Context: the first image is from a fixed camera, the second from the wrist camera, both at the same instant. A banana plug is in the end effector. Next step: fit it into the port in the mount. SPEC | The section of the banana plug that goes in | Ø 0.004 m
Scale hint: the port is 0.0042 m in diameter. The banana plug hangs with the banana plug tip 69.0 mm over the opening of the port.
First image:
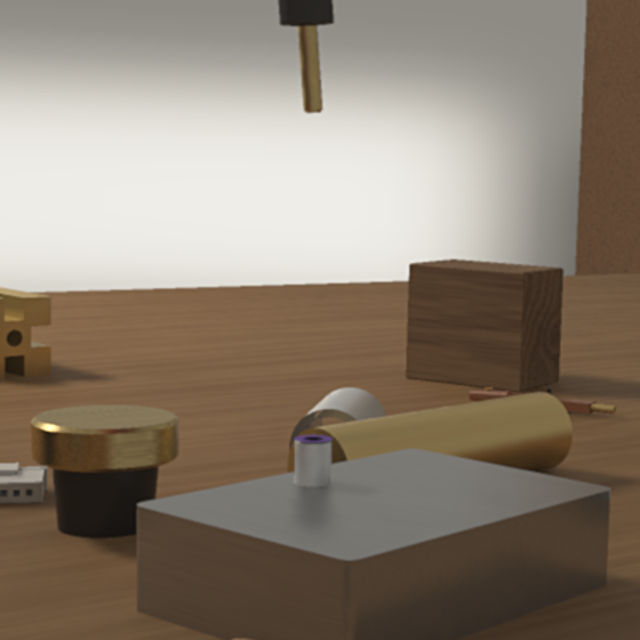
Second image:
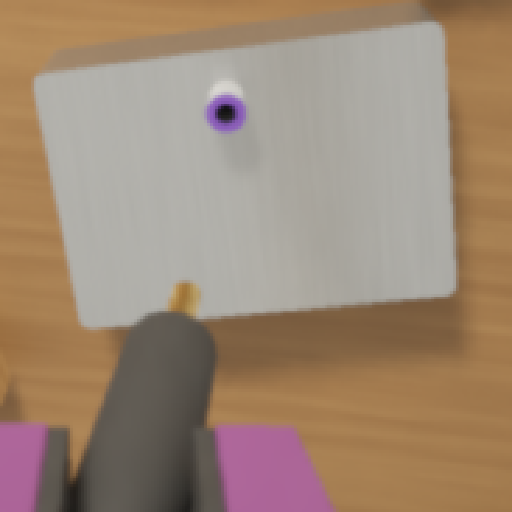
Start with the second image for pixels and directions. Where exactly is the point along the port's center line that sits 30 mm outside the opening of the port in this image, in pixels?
(224, 166)
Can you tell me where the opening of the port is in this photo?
(226, 113)
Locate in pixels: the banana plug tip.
(186, 292)
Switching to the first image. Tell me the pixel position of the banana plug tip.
(313, 112)
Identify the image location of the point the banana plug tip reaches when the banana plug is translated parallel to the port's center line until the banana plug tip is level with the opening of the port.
(306, 443)
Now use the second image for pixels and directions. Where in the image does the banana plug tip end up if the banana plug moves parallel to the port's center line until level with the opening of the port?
(203, 130)
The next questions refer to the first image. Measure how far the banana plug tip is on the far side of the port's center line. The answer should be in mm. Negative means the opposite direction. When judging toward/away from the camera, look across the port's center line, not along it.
-5.4
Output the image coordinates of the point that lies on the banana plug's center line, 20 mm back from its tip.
(306, 13)
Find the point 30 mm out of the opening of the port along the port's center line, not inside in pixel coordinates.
(316, 299)
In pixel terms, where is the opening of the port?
(313, 438)
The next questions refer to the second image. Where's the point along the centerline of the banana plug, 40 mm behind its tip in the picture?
(142, 457)
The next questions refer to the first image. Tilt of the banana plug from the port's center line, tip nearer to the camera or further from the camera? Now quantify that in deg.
Nearer, 1°
